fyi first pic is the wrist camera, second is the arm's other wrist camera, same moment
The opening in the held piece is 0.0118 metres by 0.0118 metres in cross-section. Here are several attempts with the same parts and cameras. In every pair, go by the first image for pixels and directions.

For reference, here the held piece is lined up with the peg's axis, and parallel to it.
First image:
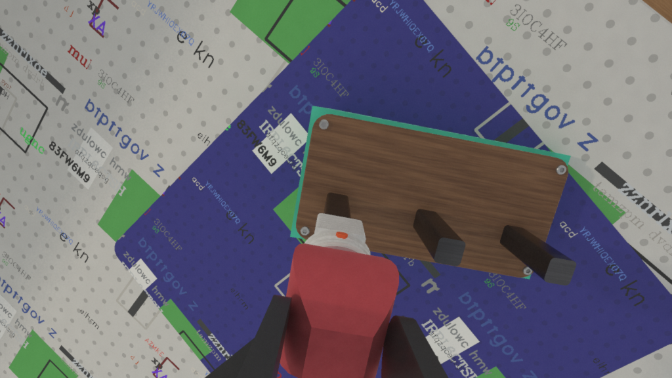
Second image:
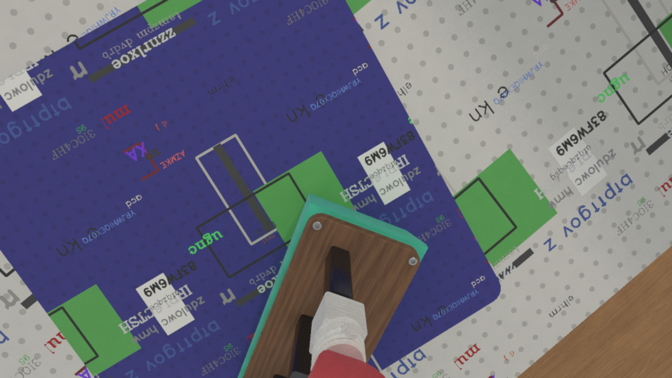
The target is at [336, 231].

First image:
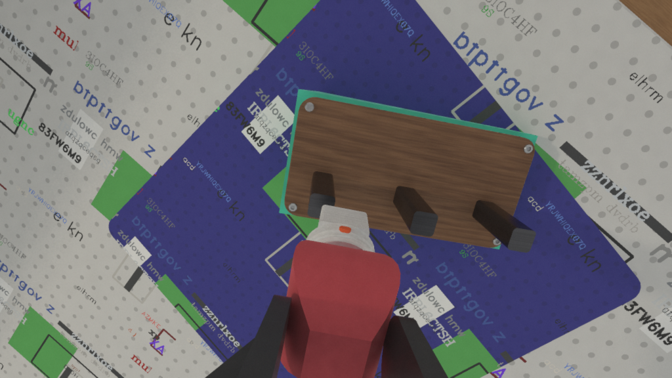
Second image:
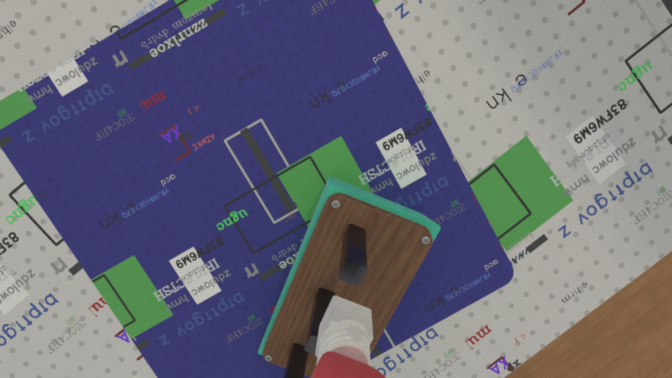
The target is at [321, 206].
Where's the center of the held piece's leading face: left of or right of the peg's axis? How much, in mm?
Right, 8 mm
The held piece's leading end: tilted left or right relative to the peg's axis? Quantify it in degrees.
Right, 4°
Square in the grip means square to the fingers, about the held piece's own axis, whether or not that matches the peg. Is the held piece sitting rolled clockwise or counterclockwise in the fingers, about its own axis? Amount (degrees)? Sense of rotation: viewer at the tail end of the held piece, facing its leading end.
0°
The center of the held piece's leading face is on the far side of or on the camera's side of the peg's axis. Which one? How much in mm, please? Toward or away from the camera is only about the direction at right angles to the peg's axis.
Far side, 2 mm
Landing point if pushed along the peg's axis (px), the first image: [338, 209]
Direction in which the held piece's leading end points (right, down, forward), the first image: [0.03, -0.28, 0.96]

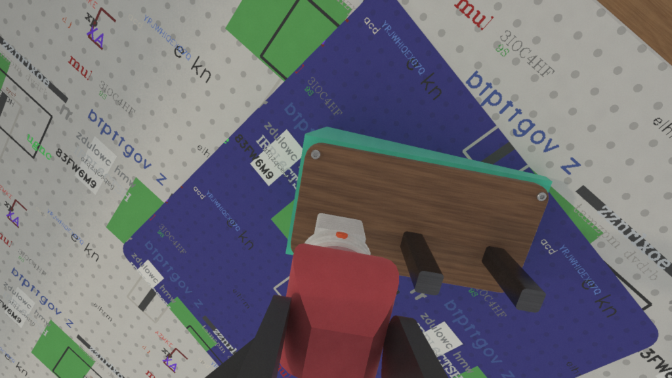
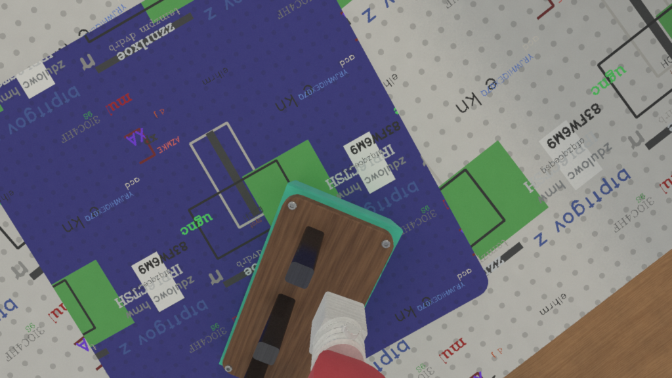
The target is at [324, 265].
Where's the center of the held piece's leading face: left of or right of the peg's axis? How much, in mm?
Right, 4 mm
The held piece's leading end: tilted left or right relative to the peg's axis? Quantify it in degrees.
0°
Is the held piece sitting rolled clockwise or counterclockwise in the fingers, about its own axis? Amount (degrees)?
0°
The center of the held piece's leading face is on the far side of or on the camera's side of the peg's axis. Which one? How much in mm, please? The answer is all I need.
Camera's side, 21 mm
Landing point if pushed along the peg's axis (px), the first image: [336, 223]
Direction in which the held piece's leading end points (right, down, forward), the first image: [0.00, -0.22, 0.97]

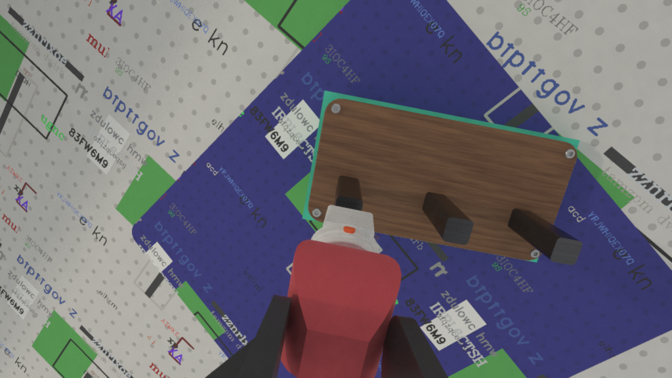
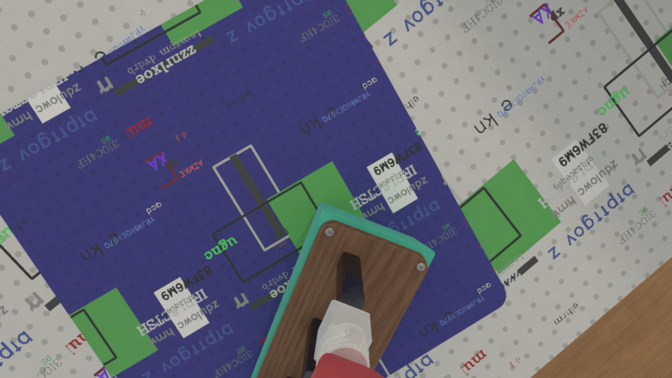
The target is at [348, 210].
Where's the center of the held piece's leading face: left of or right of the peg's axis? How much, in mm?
Left, 1 mm
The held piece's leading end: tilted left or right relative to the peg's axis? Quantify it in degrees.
Right, 3°
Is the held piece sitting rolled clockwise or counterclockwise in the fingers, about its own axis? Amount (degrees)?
0°
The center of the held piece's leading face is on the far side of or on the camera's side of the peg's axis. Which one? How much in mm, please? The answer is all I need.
Far side, 3 mm
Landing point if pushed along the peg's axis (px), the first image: [346, 217]
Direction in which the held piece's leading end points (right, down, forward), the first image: [0.07, -0.28, 0.96]
